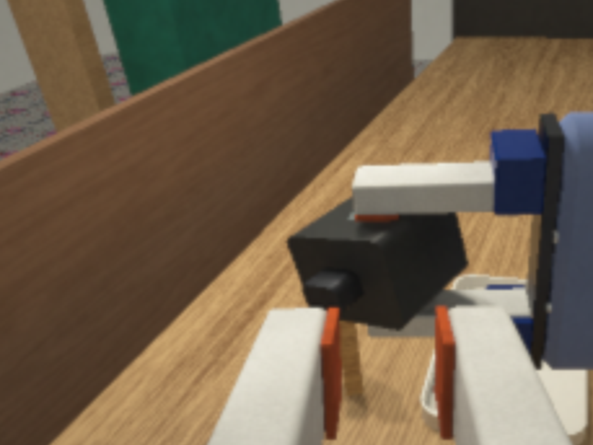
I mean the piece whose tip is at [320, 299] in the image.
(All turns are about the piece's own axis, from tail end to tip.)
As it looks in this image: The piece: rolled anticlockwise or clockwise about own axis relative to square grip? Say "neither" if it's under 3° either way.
anticlockwise
